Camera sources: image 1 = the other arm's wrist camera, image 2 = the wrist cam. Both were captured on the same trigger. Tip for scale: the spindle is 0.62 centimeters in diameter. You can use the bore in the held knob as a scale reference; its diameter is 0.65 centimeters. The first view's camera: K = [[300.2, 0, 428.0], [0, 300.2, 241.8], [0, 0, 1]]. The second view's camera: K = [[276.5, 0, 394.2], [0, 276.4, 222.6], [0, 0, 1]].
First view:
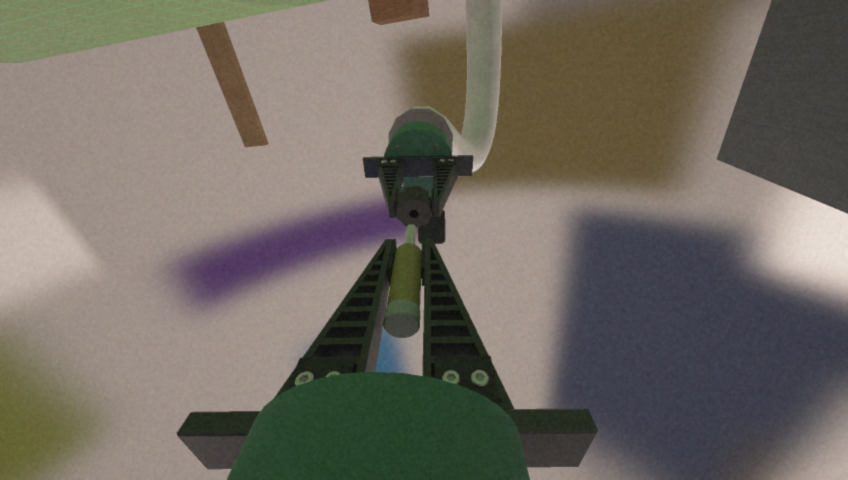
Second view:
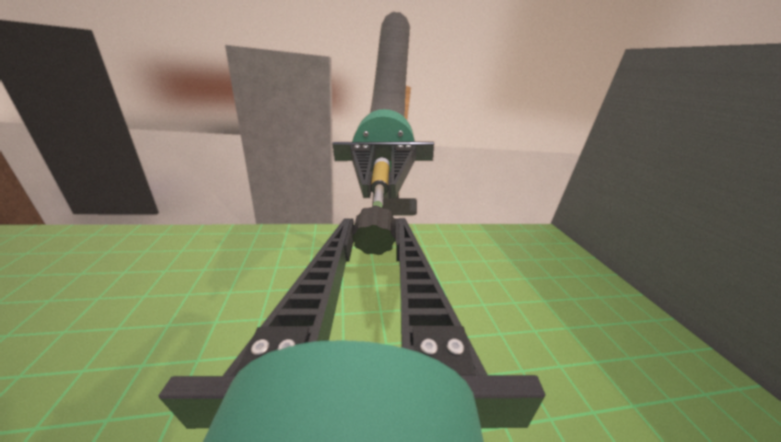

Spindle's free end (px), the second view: (377, 204)
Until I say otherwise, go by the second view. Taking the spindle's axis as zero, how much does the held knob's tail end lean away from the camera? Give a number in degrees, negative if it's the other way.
10
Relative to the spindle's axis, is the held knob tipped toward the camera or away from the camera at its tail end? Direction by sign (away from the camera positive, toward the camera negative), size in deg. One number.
10
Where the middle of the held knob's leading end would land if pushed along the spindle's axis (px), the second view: (378, 201)
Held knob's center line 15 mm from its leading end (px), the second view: (373, 239)
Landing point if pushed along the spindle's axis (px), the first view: (412, 232)
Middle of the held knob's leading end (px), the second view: (376, 221)
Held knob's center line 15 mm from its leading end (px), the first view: (414, 201)
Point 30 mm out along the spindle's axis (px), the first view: (413, 206)
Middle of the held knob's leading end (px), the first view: (414, 213)
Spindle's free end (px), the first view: (411, 229)
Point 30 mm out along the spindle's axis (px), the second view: (375, 229)
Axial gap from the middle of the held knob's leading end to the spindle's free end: 25 mm
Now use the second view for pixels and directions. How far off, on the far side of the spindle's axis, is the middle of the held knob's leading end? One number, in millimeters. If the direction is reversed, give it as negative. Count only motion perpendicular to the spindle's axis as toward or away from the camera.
-3
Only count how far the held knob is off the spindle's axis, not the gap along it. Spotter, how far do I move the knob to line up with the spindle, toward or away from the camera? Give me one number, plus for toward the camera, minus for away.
-3 mm
